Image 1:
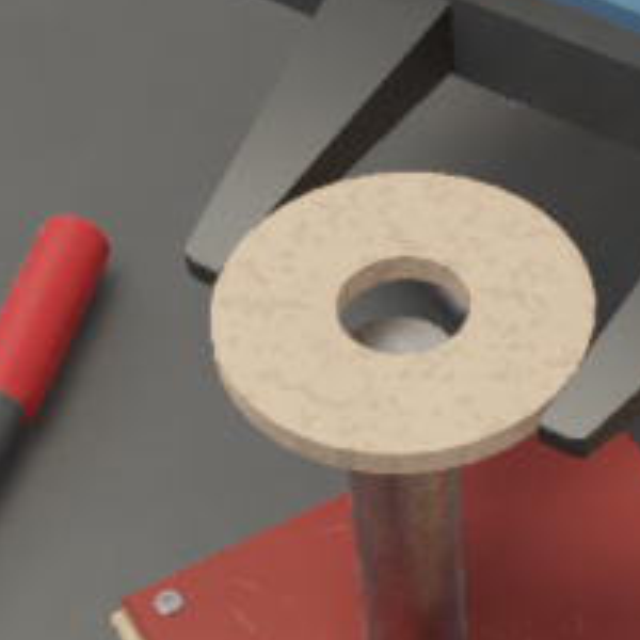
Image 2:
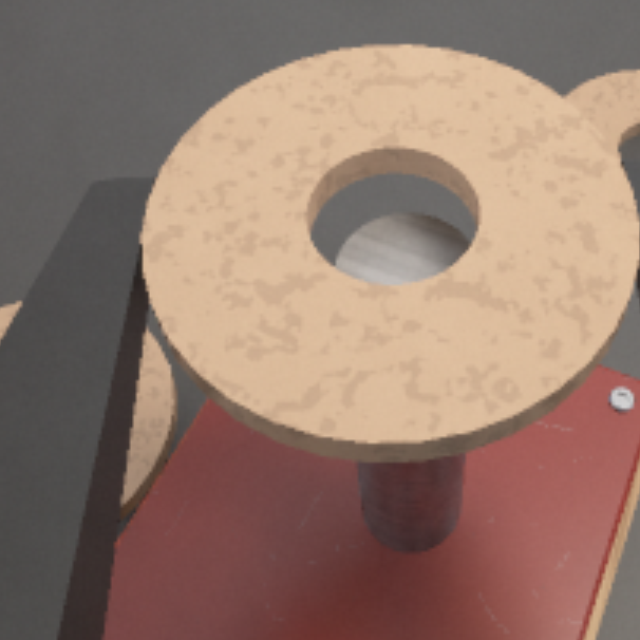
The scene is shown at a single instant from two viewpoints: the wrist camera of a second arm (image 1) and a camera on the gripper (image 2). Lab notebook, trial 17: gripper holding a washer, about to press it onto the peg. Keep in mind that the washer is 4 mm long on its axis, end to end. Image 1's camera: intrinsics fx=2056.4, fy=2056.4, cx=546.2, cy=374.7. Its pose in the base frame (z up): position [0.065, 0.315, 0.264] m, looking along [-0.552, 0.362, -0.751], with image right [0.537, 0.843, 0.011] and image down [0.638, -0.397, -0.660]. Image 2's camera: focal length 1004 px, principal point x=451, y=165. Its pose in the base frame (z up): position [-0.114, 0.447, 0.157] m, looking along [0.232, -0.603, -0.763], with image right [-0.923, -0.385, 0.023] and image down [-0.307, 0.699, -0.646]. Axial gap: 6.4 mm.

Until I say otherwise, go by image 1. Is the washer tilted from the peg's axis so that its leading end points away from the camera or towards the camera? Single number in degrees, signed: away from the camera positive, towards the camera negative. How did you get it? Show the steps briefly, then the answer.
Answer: Leading end at x=404, y=326
10 mm back along its center line: x=400, y=270
If it were straight, that would be at x=401, y=270
The difference has a component of 0.2 px towards the camera
At about 6.0 px/mm, that's 0.2 / 6.0 = 0.0 mm
Its tail end leans asin(0.0 / 10) = 0° that way
Answer: 0

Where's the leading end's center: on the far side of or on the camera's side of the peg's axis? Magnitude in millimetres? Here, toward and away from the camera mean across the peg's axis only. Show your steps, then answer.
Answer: Image 1: leading end at x=404, y=326, peg at x=396, y=360
Image 2: leading end at x=394, y=237, peg at x=407, y=270
Let g be the gap along the axis, d the offset away from image 1's camera, and s the offset to the right in image 1
s ≈ 1.3 mm
In image 1 it looks 4.0 mm out along the axis: 0.67 g + 0.75 d = 4.0
In image 2 it looks 3.2 mm out along the axis: 0.56 g - 0.65 d - 0.5 s = 3.2
Solving: g = 6.4 mm, d = -0.4 mm
Answer: camera's side, 0.4 mm
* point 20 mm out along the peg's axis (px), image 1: x=389, y=247
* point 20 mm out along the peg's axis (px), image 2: x=404, y=141
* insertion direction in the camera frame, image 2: [-0.02, 0.65, 0.76]
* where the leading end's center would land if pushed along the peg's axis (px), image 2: x=395, y=274
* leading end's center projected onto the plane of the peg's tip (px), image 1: x=406, y=361

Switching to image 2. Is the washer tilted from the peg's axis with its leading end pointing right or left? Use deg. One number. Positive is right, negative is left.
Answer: 0

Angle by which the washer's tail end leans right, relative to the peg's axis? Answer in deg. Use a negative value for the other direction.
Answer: 0
